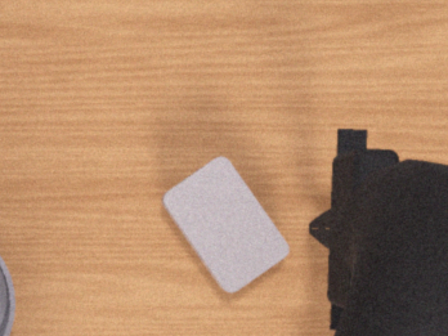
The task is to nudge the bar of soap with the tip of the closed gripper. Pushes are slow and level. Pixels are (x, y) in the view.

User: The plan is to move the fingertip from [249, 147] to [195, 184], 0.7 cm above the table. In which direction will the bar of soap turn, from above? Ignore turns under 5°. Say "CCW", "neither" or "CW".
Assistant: CCW

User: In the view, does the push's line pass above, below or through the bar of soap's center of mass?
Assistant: Above it

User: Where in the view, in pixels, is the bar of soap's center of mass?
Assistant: [224, 224]
